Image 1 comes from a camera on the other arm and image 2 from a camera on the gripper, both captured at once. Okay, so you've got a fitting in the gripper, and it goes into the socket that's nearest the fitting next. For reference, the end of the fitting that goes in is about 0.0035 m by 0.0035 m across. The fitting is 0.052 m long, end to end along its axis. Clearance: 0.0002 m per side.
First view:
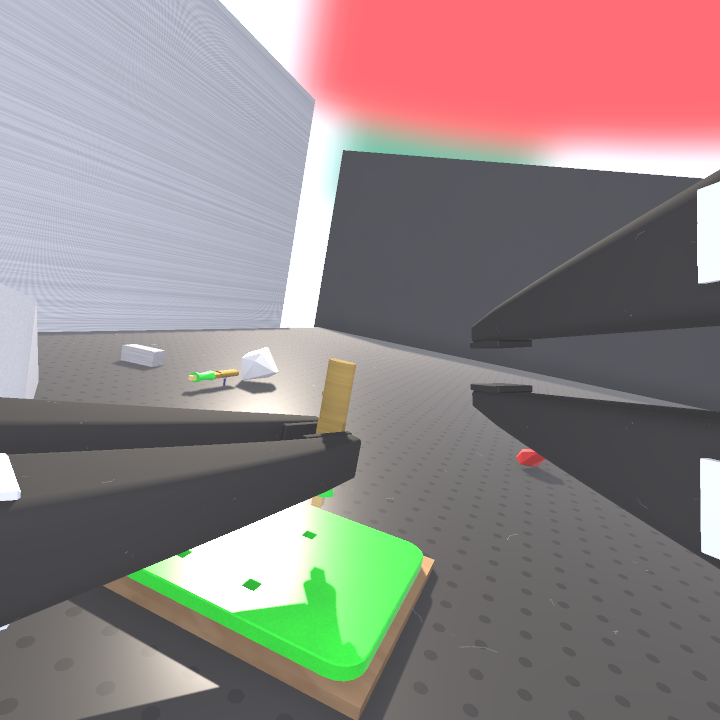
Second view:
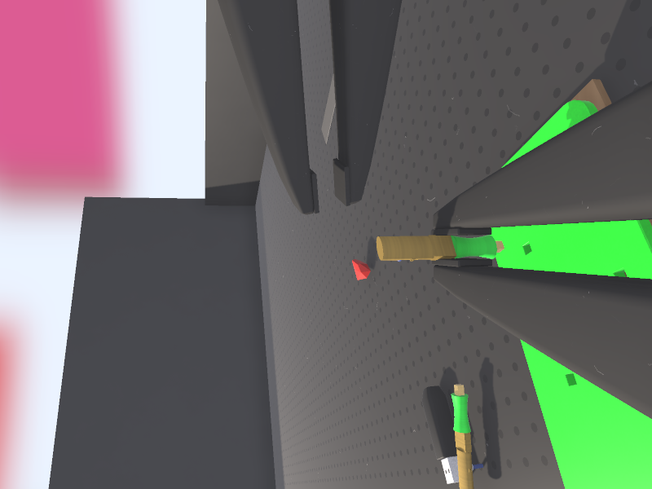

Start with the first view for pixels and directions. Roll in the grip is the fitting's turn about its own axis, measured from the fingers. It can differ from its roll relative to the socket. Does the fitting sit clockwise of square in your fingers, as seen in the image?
No
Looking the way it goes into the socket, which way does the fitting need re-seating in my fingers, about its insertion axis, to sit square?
Clockwise
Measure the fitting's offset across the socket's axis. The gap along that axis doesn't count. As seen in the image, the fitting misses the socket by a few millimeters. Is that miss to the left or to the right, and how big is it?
To the right, 0.9 mm
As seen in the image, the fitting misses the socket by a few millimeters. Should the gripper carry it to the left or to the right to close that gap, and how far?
To the left, 0.9 mm
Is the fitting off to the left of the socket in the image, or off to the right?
It's off to the right.
